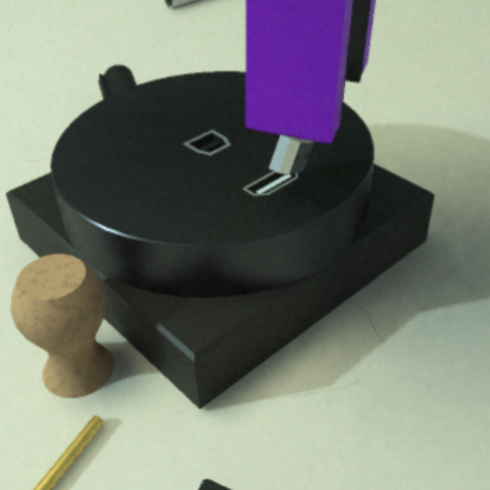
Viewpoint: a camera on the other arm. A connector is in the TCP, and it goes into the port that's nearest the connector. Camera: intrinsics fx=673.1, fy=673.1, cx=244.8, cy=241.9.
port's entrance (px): (274, 181)
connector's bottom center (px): (288, 169)
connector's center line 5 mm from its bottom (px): (294, 150)
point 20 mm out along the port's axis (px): (273, 111)
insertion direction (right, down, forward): [0.03, 0.77, 0.64]
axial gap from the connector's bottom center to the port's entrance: 5.9 mm
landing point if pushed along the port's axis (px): (287, 189)
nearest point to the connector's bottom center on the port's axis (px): (274, 161)
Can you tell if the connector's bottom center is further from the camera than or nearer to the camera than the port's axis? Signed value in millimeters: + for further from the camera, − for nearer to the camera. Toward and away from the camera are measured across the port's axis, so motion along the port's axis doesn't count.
-3.7
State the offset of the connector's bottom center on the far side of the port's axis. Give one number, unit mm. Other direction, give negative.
-3.7
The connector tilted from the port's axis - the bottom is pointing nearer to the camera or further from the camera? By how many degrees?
nearer, 20°
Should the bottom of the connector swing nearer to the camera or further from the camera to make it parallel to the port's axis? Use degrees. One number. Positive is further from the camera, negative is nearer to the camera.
20
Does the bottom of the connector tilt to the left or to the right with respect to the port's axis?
left
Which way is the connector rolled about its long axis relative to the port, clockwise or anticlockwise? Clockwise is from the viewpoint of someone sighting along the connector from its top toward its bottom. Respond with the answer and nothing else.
anticlockwise
